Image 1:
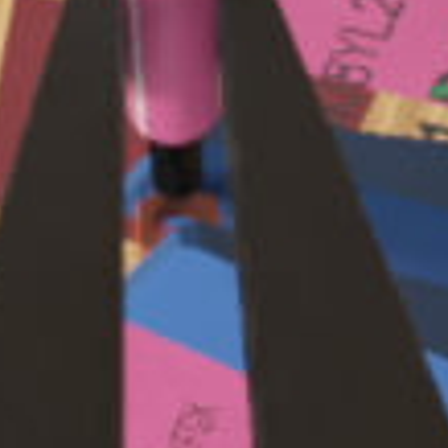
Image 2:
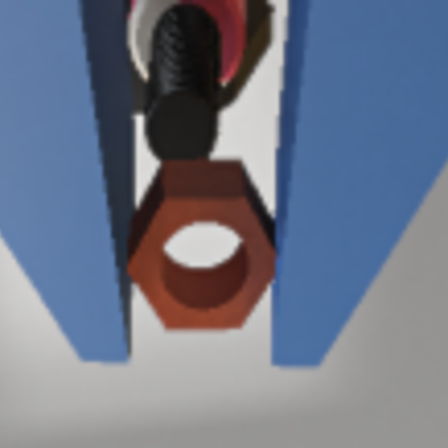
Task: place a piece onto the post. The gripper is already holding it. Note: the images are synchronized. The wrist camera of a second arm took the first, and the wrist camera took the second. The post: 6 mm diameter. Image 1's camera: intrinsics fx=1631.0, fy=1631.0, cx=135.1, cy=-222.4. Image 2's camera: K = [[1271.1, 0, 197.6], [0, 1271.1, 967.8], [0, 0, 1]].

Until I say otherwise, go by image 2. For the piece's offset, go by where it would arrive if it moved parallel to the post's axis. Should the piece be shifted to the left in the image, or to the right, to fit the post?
It should be shifted to the left.
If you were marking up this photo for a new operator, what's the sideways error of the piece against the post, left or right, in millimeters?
Right, 2 mm
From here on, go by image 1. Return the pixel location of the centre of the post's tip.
x=177, y=179
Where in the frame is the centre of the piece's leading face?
x=178, y=222
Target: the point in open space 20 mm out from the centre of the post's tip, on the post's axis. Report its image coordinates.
x=181, y=272
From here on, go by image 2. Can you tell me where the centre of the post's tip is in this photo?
x=181, y=132
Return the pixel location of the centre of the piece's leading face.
x=200, y=225
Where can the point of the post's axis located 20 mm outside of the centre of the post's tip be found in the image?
x=171, y=291
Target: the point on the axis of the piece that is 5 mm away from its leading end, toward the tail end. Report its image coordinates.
x=204, y=266
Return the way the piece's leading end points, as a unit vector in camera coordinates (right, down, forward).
[-0.05, -0.87, 0.49]
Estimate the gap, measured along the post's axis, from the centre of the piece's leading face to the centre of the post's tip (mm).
12 mm
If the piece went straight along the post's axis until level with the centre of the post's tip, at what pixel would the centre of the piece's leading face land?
x=204, y=134
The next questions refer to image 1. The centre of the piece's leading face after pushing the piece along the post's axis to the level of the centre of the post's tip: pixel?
x=175, y=165
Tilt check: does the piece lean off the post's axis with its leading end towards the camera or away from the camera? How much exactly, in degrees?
Towards, 4°
